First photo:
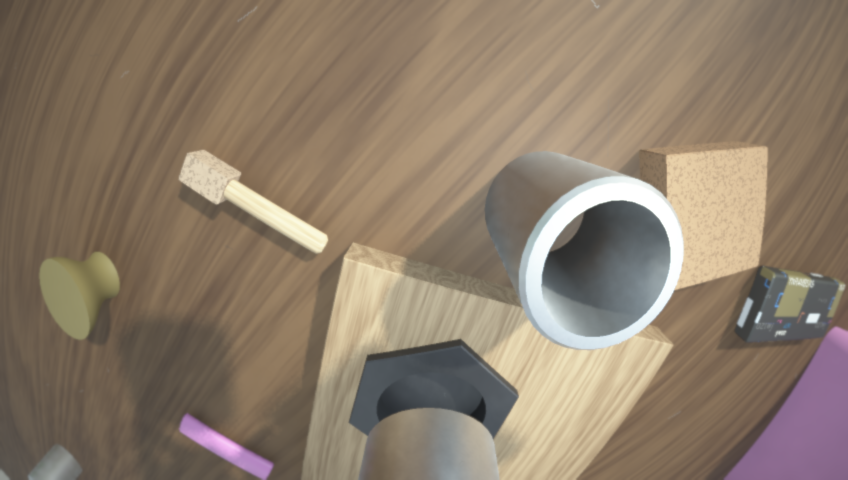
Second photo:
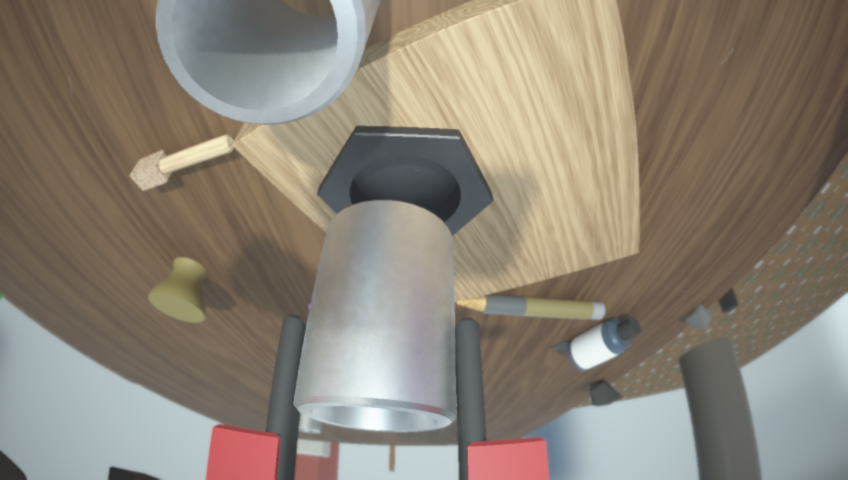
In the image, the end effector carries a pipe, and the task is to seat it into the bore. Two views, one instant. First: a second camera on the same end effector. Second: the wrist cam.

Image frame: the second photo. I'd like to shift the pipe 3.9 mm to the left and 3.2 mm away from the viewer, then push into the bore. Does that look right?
No. That move goes the wrong way. Shift the pipe 3.9 mm to the right and 3.2 mm away from the viewer. Then slide it straight in.
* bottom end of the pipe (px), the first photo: (429, 453)
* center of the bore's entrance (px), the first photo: (431, 414)
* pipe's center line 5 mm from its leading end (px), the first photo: (429, 467)
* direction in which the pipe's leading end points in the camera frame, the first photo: [0.04, -0.28, 0.96]
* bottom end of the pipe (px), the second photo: (389, 244)
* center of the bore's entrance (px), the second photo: (405, 197)
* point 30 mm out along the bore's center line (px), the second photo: (402, 281)
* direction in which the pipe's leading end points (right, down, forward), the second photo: [0.03, -0.79, 0.62]
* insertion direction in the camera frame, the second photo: [0.00, -0.80, 0.61]
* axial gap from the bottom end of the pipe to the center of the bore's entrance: 20.4 mm
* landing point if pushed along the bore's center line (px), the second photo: (392, 190)
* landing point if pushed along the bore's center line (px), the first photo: (430, 402)
